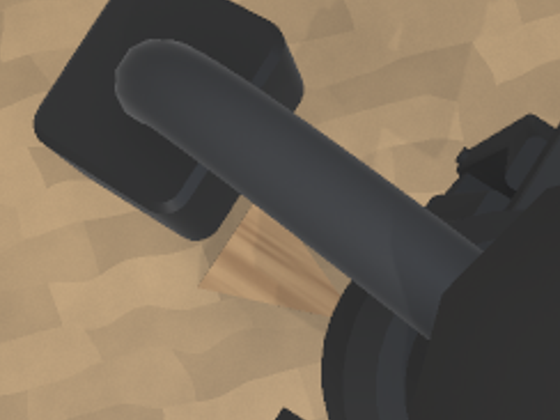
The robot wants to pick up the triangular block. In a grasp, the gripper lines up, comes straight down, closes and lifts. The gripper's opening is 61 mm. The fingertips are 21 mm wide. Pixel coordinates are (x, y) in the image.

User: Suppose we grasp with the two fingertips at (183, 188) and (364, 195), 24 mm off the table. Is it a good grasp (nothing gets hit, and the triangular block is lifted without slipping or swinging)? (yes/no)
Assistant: no
